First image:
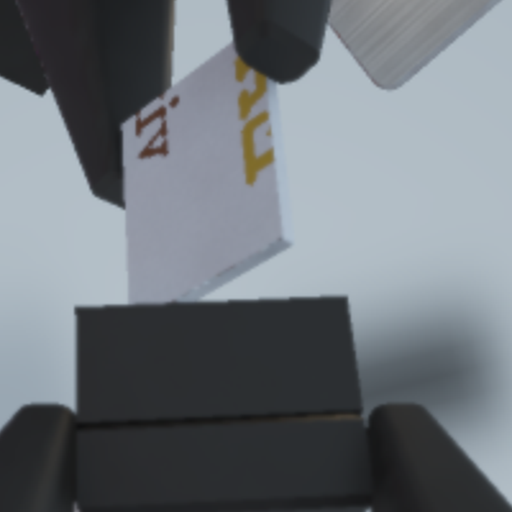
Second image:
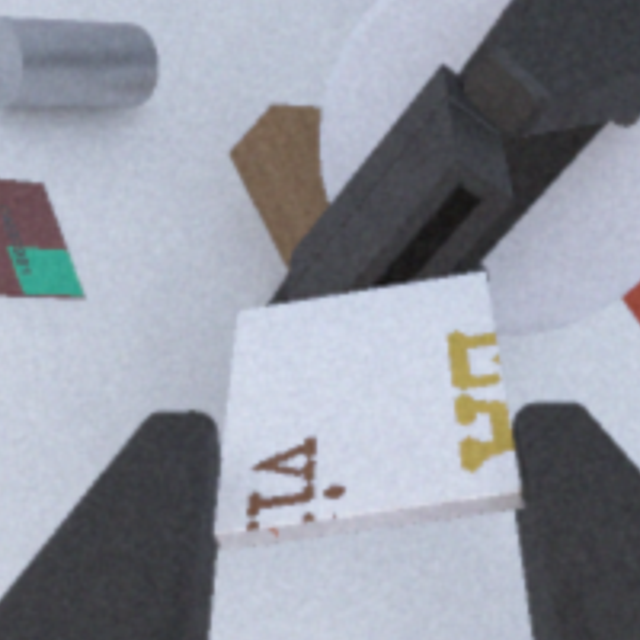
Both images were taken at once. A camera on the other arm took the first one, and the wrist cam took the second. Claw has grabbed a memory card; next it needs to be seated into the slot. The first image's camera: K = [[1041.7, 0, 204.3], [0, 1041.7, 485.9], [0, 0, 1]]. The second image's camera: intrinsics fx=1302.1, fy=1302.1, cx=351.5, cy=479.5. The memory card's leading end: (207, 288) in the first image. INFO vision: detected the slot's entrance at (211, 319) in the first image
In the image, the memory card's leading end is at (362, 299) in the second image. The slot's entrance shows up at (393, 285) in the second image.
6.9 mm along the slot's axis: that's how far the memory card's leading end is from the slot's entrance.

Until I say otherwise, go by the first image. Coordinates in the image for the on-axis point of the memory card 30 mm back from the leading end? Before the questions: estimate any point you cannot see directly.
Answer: (193, 90)
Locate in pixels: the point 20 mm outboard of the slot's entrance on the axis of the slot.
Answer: (200, 173)
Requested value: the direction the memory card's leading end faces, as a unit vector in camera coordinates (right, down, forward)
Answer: [0.06, 0.91, -0.40]
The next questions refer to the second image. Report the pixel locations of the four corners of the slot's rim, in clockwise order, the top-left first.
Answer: (460, 188), (482, 203), (334, 372), (312, 359)
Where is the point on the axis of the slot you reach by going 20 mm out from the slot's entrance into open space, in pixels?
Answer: (400, 403)
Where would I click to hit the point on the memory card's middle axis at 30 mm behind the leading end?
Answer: (367, 505)
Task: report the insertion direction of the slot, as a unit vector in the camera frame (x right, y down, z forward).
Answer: [-0.01, -0.64, 0.77]
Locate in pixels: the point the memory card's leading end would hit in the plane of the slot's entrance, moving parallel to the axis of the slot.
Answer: (361, 263)
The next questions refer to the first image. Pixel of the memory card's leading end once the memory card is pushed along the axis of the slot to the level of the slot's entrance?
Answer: (211, 339)
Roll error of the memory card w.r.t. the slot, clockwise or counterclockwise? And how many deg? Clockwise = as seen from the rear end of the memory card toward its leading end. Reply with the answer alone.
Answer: Clockwise, 43 degrees
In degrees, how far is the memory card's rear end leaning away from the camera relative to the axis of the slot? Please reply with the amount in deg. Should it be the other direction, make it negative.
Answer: 0
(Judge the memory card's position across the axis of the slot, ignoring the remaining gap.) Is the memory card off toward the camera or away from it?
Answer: away
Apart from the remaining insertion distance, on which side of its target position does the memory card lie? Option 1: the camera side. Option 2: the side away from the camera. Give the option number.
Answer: 2
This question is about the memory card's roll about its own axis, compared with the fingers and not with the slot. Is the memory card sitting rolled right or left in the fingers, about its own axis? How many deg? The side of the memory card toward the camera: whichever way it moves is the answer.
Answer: Right, 9 degrees
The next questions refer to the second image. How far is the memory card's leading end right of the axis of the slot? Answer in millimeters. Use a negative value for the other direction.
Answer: -3.2
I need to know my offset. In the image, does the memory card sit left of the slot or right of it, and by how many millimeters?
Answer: Left of it, 3.2 mm
